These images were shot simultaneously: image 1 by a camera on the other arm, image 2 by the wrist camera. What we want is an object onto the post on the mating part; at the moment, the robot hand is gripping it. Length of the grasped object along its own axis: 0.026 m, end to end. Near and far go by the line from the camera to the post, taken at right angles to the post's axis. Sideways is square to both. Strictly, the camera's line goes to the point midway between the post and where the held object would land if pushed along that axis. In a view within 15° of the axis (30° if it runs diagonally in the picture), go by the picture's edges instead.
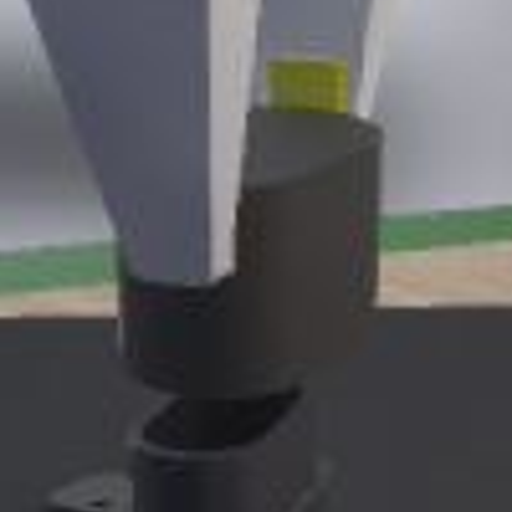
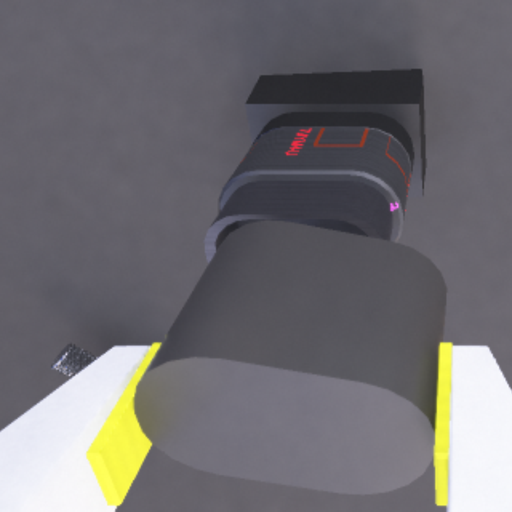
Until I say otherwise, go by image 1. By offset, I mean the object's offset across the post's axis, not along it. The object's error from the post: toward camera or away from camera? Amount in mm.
Away from camera, 6.6 mm.

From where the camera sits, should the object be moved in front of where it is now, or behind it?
in front

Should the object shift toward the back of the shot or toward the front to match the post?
Toward the front

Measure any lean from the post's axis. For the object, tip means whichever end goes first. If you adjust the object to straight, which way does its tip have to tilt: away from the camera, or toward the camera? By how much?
Toward the camera, 3 degrees

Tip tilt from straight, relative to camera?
3° away from the camera.

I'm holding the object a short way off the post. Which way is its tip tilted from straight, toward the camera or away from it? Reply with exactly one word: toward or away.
away

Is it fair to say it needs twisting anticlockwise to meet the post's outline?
Yes

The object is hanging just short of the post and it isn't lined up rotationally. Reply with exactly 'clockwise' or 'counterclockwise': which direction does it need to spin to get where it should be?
counterclockwise

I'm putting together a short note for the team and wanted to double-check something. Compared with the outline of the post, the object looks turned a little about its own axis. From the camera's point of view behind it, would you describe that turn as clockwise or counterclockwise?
Clockwise

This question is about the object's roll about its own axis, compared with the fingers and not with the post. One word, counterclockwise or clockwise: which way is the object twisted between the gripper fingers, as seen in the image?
clockwise

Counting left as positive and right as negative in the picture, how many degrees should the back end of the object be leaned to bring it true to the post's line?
2°

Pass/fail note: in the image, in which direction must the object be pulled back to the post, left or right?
Left

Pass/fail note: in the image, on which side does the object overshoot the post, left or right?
Right

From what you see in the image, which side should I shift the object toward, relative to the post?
The left
